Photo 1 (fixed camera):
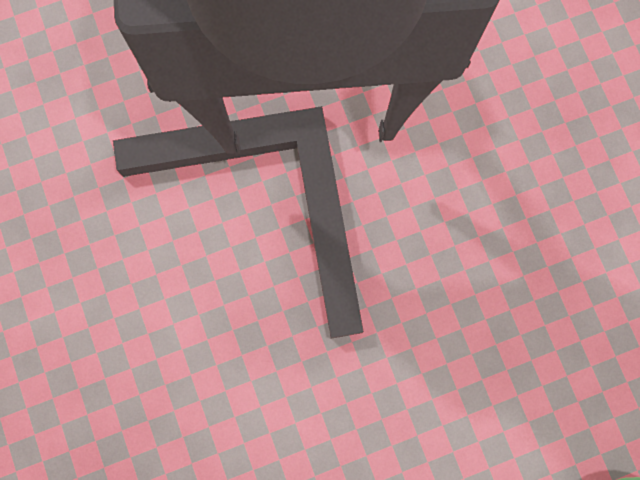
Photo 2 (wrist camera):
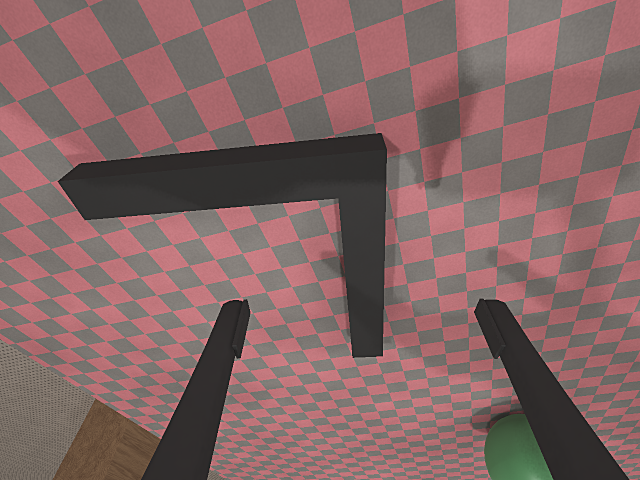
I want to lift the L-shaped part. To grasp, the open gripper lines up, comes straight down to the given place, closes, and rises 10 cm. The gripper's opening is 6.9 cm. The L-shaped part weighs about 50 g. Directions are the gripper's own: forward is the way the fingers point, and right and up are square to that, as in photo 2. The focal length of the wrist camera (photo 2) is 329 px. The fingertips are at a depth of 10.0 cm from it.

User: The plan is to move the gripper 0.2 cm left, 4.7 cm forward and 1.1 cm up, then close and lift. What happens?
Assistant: A finger hits the L-shaped part on the way in.
